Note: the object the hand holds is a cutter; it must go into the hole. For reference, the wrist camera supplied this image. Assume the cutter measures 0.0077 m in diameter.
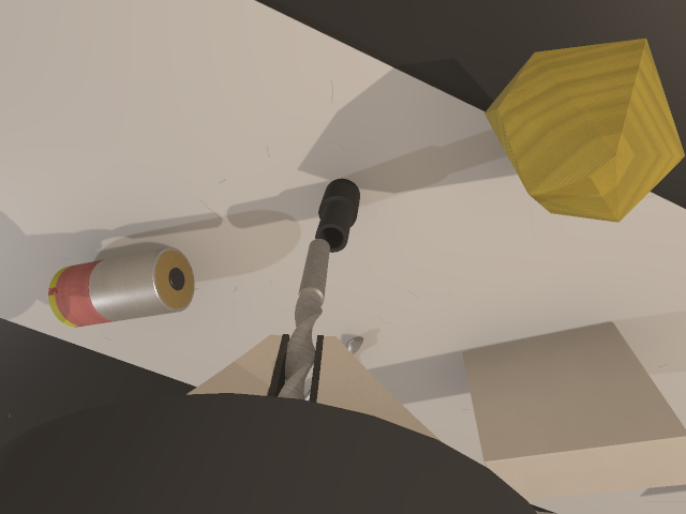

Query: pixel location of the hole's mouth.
[331, 238]
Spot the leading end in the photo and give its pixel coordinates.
[319, 247]
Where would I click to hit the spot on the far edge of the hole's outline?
[328, 248]
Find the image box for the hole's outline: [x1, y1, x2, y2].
[319, 227, 343, 248]
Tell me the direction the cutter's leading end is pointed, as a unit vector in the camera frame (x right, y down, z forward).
[0.02, -0.44, 0.90]
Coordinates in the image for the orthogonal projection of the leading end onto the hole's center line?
[329, 247]
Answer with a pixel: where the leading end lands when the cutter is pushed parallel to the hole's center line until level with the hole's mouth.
[322, 238]
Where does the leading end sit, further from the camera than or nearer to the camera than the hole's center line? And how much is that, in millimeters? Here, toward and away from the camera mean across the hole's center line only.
further, 1.0 mm
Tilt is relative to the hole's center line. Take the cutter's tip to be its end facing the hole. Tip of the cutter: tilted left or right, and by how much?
Left by 3.0°
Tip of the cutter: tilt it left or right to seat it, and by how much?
Right by 3.0°
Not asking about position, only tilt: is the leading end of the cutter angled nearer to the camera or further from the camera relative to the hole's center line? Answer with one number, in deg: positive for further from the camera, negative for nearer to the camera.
7.1
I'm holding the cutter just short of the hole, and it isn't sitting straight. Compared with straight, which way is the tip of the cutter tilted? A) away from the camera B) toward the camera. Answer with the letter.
A
